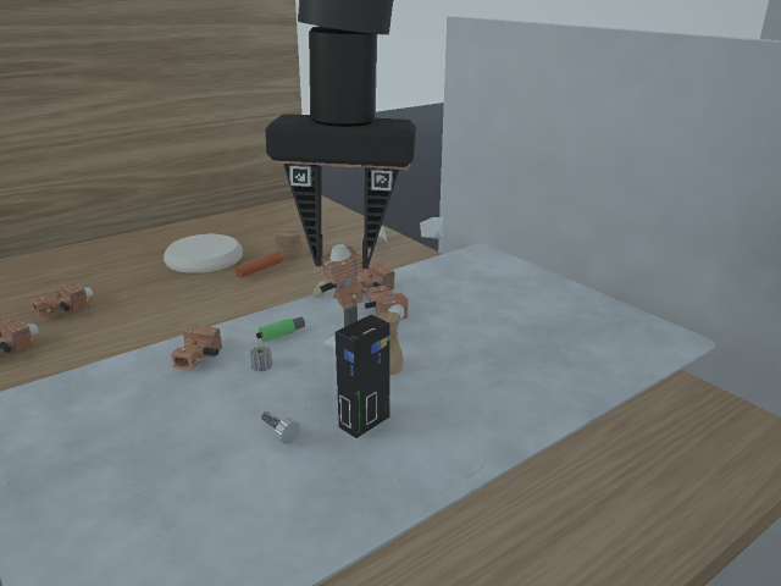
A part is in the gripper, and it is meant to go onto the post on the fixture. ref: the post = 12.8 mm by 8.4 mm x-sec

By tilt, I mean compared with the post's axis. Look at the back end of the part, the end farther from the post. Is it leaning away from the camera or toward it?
Toward it
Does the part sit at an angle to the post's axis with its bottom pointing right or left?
Right
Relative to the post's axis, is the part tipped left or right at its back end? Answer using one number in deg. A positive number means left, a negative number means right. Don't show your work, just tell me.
9
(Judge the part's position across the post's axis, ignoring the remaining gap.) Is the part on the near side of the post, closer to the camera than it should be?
Yes
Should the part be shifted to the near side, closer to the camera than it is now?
No
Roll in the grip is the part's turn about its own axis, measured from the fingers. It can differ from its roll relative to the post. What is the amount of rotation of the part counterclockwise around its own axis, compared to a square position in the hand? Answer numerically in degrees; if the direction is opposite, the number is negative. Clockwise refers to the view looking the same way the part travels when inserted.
31
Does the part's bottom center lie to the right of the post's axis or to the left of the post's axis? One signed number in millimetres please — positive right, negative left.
0.2
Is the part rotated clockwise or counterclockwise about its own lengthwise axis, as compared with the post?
Clockwise
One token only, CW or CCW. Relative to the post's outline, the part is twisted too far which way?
CW
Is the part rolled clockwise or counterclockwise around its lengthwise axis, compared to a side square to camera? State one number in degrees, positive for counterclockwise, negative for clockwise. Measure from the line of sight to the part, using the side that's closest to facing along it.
17
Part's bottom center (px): x=350, y=301
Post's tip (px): x=350, y=306
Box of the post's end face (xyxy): [343, 303, 357, 309]
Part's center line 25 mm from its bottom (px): x=345, y=278
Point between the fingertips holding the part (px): x=342, y=265
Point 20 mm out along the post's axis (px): x=349, y=287
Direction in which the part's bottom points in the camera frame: [0.14, 0.82, 0.56]
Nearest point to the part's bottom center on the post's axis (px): x=349, y=287
